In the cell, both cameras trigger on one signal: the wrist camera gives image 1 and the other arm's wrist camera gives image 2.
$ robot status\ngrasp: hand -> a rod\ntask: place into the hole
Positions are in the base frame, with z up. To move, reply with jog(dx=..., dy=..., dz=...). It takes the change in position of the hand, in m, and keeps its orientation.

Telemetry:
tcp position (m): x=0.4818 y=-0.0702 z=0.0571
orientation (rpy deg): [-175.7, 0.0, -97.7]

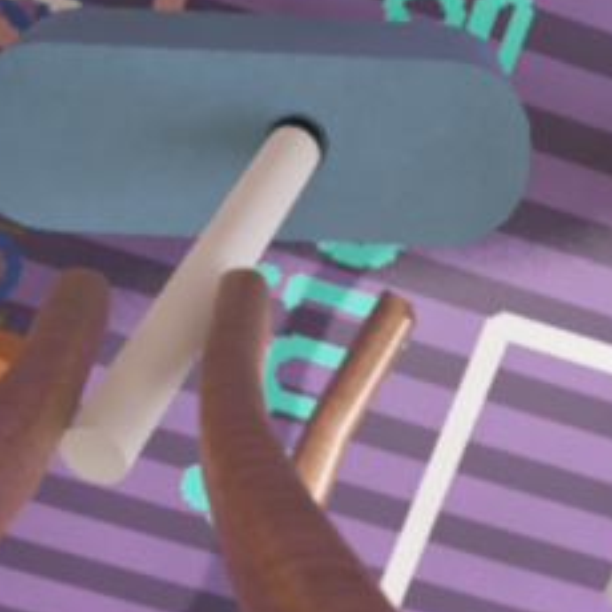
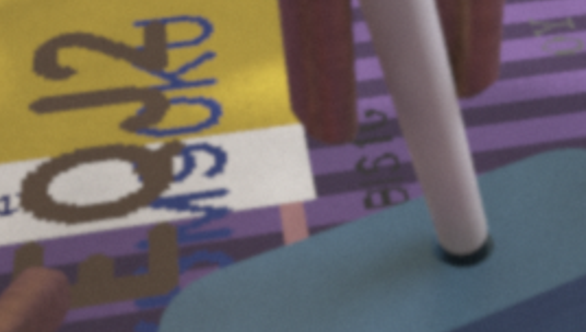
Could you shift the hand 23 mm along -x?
jog(dx=-0.0230, dy=0.0000, dz=0.0000)
